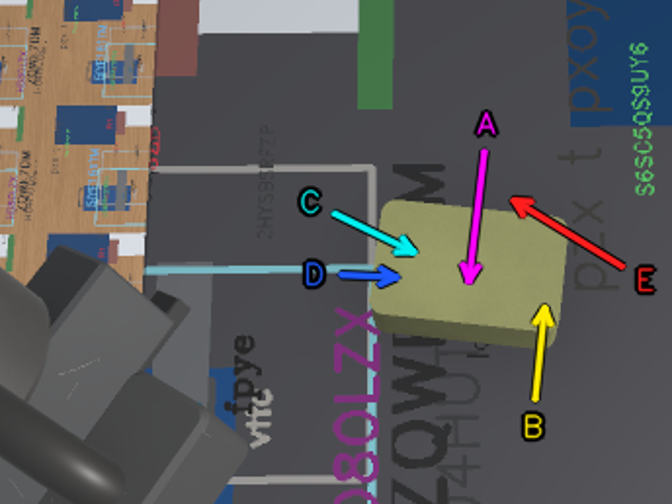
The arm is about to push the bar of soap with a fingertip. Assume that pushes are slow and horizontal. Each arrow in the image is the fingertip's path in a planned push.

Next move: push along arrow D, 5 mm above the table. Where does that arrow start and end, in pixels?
From (341, 274) to (395, 277)

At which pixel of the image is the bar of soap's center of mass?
(469, 275)

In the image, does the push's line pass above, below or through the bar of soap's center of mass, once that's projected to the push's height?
Through it

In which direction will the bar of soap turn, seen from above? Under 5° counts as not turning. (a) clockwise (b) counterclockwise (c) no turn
c
